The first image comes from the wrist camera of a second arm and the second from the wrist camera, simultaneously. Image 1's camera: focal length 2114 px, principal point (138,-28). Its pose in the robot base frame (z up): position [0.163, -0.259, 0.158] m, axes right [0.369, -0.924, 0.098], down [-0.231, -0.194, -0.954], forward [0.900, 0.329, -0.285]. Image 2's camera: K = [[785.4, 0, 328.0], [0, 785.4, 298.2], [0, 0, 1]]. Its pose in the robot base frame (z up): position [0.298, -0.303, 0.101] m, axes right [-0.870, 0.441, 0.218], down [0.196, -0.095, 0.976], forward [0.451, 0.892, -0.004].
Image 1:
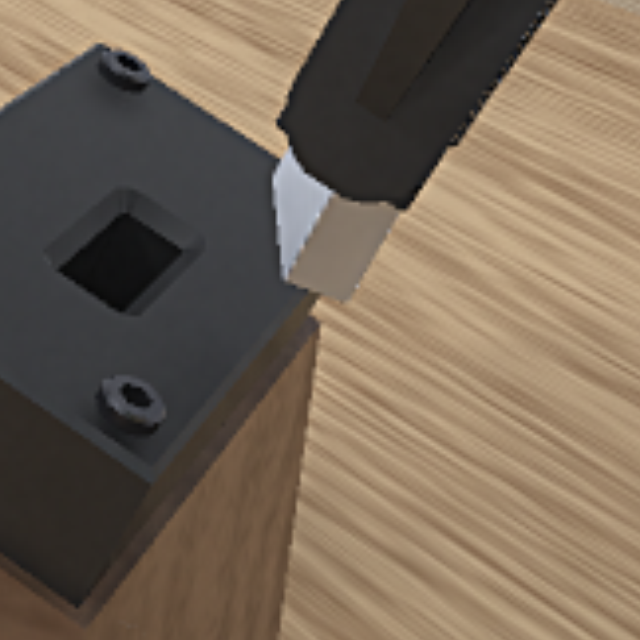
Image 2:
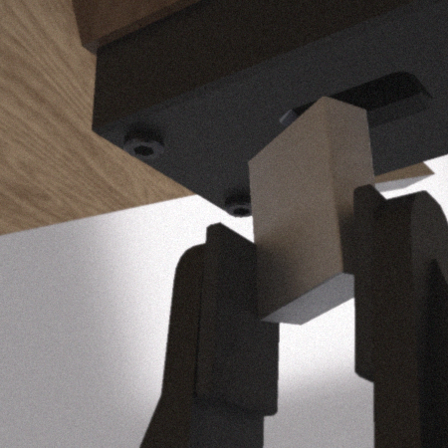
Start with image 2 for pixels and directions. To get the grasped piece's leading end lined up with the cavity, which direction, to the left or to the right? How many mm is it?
right, 7 mm
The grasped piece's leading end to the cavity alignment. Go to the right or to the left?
right
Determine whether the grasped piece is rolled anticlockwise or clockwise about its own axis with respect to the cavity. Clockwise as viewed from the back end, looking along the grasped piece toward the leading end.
anticlockwise
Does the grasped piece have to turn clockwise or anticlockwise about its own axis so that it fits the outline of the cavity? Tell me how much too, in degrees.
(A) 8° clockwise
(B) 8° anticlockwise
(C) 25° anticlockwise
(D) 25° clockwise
D
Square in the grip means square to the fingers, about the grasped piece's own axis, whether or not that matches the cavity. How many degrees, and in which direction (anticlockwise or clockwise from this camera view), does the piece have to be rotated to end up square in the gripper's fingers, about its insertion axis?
25°, clockwise
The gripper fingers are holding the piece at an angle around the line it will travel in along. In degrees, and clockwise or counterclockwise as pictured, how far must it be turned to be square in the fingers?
25 degrees, clockwise
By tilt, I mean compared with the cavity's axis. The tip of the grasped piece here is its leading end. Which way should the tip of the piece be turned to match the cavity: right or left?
Right
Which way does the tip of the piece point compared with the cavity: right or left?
Left
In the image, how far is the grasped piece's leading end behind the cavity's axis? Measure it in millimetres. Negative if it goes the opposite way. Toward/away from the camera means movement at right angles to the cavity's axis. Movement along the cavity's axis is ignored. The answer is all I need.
-12
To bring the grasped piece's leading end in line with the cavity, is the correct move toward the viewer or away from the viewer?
away
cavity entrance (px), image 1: (128,248)
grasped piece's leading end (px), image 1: (308,238)
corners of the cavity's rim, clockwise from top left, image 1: (59,260), (131,196), (192,236), (124,304)
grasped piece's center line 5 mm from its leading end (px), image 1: (331,197)
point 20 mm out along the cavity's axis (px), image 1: (220,83)
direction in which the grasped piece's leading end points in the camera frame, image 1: [-0.39, 0.82, 0.42]
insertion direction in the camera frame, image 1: [-0.43, 0.82, 0.39]
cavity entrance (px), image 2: (355,111)
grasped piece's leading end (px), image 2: (304,136)
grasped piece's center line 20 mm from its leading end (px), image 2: (318,284)
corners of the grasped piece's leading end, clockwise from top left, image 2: (247,161), (323,94), (367,109), (288,172)
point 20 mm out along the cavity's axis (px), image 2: (363,236)
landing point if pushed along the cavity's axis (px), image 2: (301,60)
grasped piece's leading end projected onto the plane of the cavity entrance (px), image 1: (253,330)
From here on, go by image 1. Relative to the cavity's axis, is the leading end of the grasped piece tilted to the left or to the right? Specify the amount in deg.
right, 2°
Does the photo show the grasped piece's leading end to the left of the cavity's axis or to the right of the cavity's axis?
right
